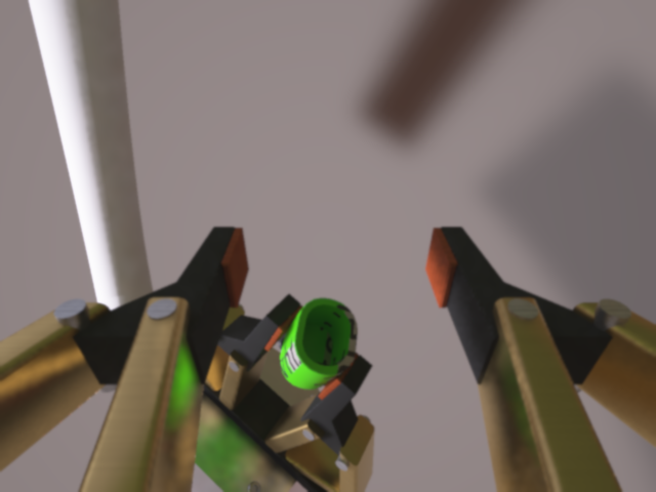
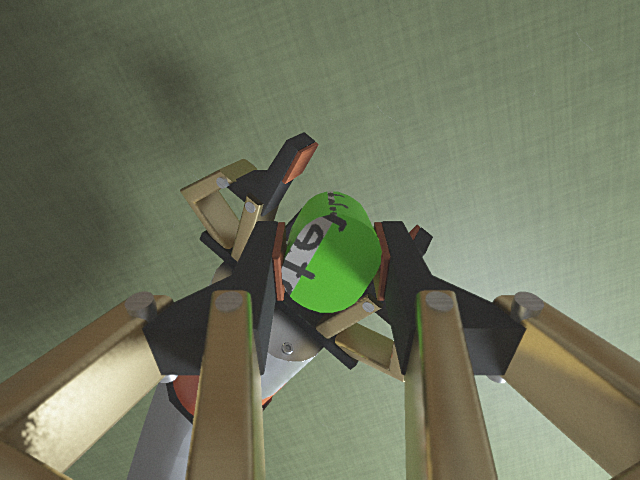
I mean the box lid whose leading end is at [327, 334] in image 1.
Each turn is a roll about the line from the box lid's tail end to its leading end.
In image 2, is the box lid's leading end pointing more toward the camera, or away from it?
Away
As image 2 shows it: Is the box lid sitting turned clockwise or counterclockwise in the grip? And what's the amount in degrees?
29° clockwise
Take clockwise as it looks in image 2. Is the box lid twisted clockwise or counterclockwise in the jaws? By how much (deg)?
29° clockwise
